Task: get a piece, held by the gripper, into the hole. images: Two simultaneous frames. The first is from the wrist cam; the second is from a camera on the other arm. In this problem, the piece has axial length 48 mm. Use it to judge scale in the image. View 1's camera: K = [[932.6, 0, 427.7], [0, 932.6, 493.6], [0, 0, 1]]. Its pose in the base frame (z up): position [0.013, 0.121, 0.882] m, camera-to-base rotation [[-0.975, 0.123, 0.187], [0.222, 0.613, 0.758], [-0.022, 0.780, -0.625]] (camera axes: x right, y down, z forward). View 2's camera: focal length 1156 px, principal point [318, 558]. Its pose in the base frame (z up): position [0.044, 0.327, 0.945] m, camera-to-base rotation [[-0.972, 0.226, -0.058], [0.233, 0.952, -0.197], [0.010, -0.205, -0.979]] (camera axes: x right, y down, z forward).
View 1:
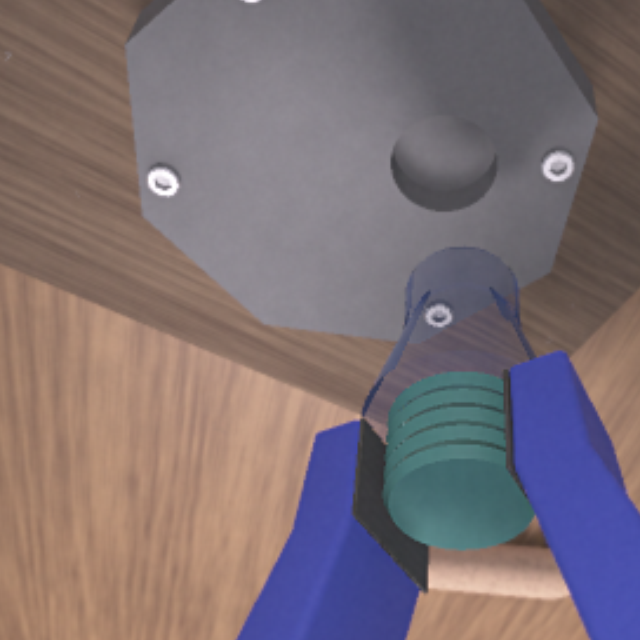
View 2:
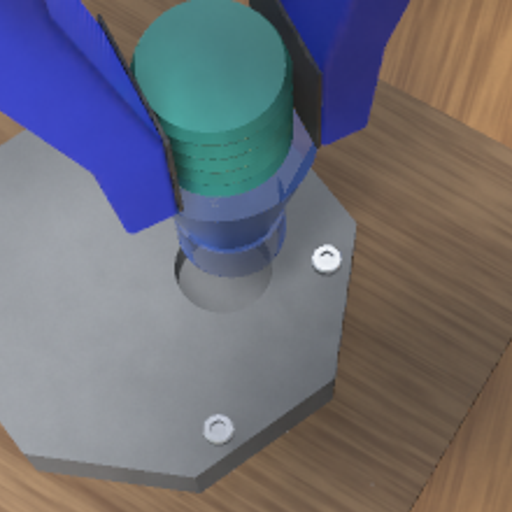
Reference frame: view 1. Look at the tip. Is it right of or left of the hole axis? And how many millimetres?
3 mm right
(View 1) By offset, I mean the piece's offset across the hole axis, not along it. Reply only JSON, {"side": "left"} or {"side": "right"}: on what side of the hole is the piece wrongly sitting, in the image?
{"side": "right"}
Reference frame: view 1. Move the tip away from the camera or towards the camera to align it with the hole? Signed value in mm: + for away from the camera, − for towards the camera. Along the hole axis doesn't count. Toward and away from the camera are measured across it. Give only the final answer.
-7
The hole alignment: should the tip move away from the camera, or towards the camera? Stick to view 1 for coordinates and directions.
Towards
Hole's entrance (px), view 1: [444, 165]
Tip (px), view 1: [462, 290]
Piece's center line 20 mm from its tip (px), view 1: [462, 370]
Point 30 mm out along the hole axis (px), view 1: [442, 264]
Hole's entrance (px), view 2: [223, 267]
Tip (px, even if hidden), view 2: [231, 229]
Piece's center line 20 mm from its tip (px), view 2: [224, 171]
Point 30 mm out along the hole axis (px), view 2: [212, 192]
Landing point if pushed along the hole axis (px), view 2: [240, 296]
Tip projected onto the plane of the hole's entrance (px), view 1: [461, 196]
